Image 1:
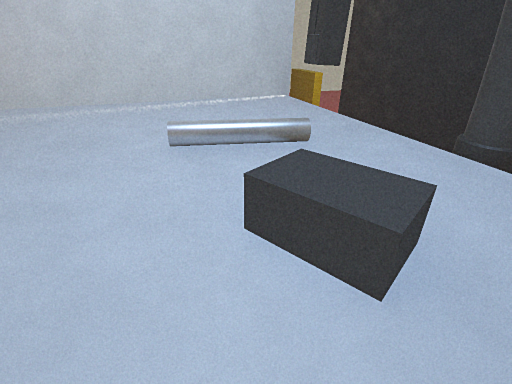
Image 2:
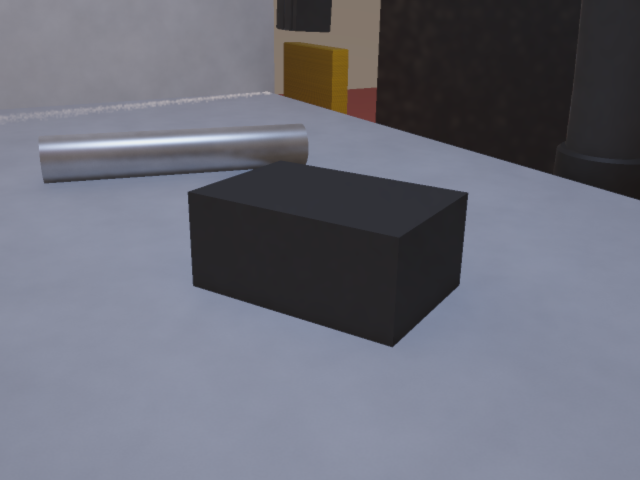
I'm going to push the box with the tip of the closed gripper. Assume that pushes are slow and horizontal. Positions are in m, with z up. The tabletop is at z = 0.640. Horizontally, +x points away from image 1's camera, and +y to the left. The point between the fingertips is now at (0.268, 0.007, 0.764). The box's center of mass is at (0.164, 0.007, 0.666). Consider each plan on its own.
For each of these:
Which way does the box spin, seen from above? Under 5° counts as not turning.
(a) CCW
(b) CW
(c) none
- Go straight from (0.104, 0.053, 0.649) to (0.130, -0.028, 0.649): a
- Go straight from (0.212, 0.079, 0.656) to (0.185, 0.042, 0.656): c
